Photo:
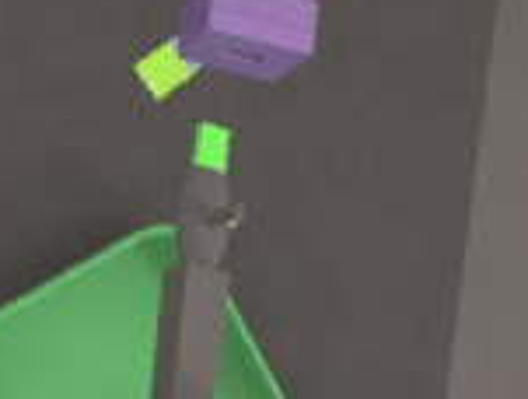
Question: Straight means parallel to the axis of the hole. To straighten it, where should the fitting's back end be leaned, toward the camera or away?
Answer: It should be leaned away from the camera.

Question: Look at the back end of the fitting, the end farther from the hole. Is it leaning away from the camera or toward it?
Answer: Toward it

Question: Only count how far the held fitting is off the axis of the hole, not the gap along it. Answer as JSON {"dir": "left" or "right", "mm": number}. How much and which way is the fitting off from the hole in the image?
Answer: {"dir": "left", "mm": 2.3}

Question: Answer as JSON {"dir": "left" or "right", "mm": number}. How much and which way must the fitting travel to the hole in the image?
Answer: {"dir": "right", "mm": 2.3}

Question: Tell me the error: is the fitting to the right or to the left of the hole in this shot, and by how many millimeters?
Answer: To the left, 2.3 millimeters

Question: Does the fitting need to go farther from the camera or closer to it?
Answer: Closer to the camera, by 8.7 mm.
